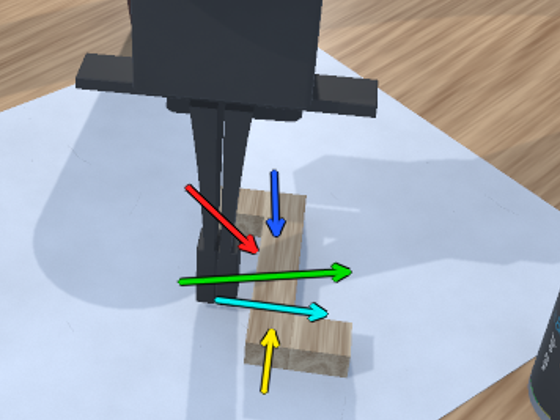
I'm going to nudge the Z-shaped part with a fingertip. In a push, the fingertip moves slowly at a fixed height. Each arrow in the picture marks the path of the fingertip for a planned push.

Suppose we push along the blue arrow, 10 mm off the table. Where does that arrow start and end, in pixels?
From [274, 172] to [276, 233]

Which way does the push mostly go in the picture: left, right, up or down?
down

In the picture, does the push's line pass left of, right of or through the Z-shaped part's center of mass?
Through it

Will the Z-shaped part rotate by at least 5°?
No
